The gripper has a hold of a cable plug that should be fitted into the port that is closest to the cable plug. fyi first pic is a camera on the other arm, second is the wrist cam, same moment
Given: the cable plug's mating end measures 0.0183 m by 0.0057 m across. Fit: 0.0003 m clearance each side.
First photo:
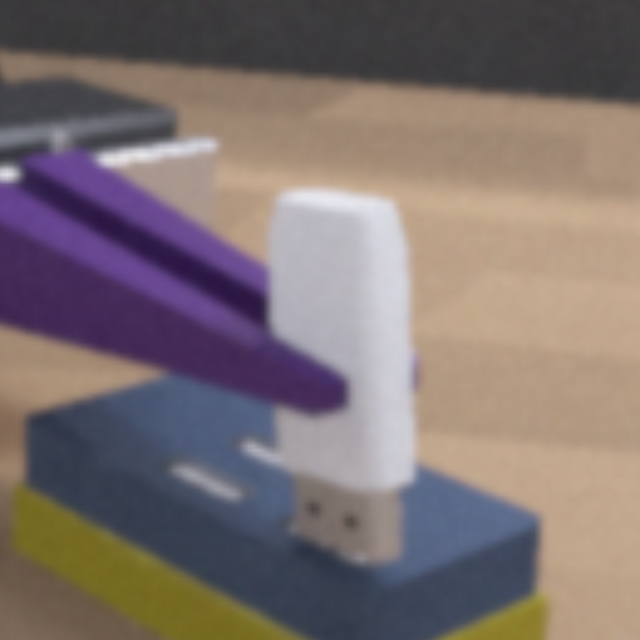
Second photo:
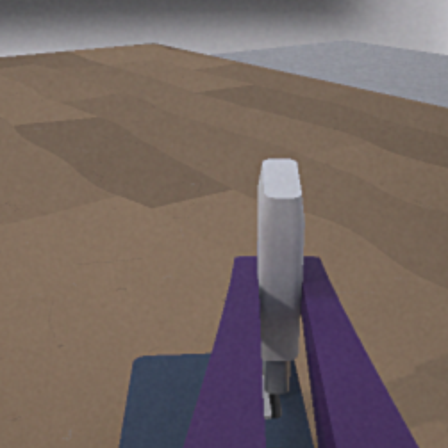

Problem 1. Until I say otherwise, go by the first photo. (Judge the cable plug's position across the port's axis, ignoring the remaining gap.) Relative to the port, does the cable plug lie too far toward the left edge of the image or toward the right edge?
It lies too far toward the right edge.
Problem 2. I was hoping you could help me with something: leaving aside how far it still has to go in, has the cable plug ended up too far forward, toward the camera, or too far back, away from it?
forward
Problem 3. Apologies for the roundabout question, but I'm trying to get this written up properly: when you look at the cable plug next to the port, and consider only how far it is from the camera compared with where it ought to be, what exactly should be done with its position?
Move it farther from the camera
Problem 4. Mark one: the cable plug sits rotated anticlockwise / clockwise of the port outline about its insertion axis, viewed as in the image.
clockwise
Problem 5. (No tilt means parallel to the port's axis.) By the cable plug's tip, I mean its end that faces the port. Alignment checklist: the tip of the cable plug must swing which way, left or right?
left
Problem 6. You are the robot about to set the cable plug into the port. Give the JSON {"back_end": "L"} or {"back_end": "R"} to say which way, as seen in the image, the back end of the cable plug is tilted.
{"back_end": "L"}
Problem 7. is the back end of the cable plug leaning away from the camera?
yes
